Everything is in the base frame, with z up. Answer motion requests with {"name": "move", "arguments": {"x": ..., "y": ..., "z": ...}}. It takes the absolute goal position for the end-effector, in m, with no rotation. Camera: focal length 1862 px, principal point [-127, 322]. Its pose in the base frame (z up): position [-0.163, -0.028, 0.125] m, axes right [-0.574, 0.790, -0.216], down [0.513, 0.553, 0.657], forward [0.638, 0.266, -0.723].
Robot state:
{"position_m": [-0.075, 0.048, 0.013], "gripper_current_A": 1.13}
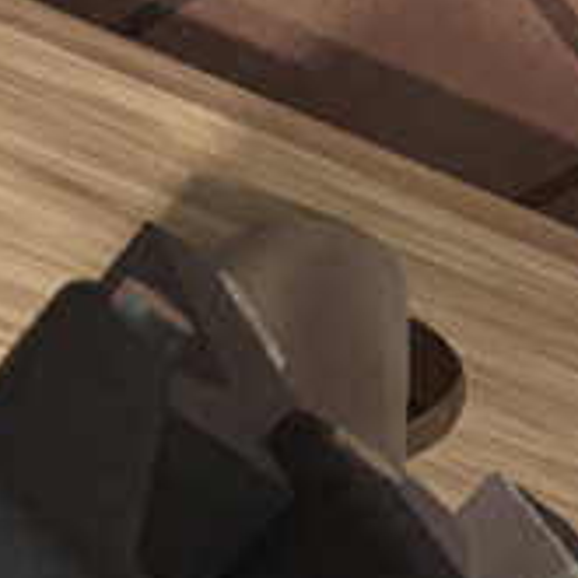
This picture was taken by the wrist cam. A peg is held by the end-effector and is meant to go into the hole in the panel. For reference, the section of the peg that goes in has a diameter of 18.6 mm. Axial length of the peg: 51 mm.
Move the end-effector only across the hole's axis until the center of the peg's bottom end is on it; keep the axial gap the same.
{"name": "move", "arguments": {"x": -0.069, "y": 0.059, "z": 0.013}}
